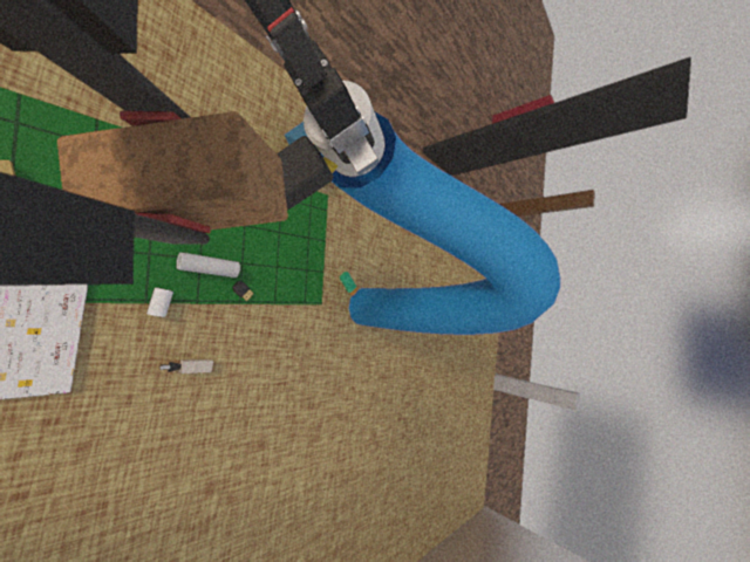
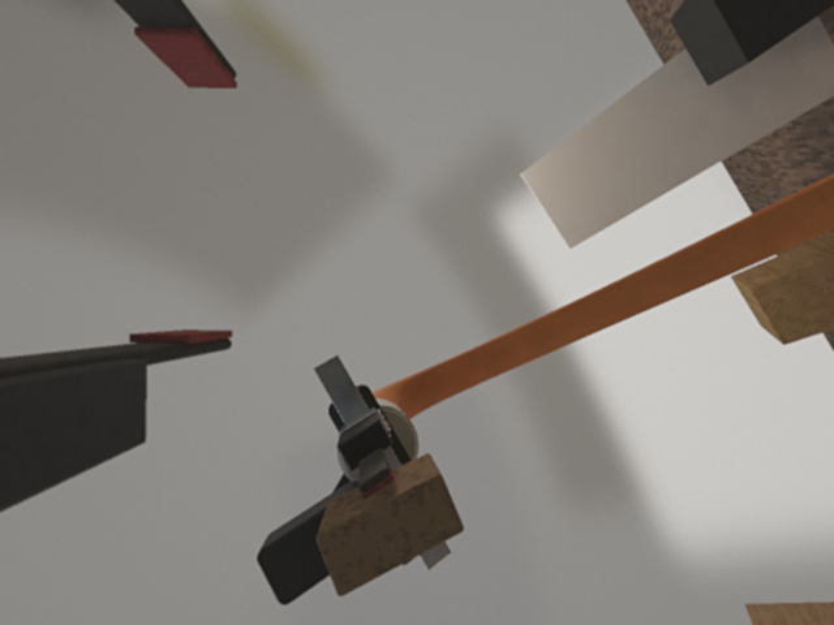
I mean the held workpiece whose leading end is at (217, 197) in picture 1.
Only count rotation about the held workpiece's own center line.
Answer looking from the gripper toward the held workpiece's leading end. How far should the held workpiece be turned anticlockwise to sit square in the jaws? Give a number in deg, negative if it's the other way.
-7.6
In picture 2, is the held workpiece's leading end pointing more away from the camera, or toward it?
toward
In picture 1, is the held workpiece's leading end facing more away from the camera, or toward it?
away
